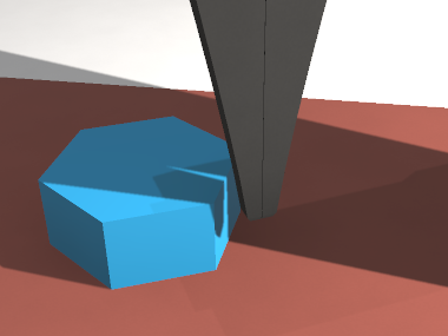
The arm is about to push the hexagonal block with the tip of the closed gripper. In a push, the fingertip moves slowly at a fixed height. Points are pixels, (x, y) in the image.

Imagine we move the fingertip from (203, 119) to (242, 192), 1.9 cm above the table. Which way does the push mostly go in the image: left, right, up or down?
down

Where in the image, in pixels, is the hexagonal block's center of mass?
(144, 196)

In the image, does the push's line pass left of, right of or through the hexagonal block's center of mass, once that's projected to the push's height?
Right of it

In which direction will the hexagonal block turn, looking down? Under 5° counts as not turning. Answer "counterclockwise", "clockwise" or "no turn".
clockwise
